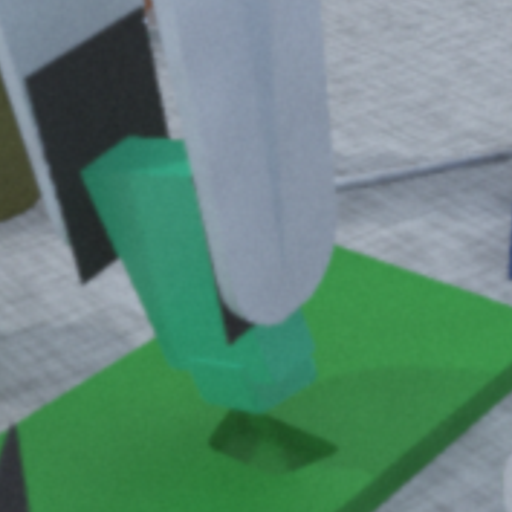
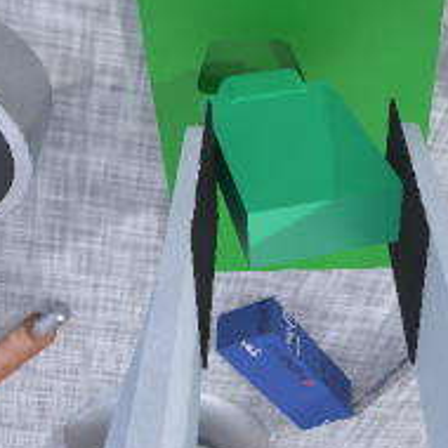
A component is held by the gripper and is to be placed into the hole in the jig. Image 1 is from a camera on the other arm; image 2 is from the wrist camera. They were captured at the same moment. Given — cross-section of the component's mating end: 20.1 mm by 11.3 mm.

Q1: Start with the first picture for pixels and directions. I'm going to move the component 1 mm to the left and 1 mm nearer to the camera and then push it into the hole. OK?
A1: No. That move goes the wrong way. Tilt the component's rear end 18 deg to the right and 3 deg nearer to the camera, pivoting on its leading end. Turn it 2 deg anticlockwise, as seen from its rear end. Move the component 1 mm to the right and 1 mm nearer to the camera. Then slide it straight in.
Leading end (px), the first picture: (253, 388)
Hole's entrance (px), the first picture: (265, 442)
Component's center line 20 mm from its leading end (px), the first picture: (207, 279)
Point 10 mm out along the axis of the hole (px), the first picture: (263, 390)
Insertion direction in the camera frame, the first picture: [-0.02, 0.79, 0.61]
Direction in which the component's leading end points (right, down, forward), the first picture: [0.29, 0.77, 0.57]
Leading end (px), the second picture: (259, 98)
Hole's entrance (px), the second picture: (250, 67)
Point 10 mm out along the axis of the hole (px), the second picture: (249, 100)
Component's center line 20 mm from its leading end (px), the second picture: (289, 154)
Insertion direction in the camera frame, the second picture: [-0.02, -0.67, 0.74]
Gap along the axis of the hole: 10 mm
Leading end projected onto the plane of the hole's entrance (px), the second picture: (259, 66)
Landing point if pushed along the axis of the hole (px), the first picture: (255, 438)
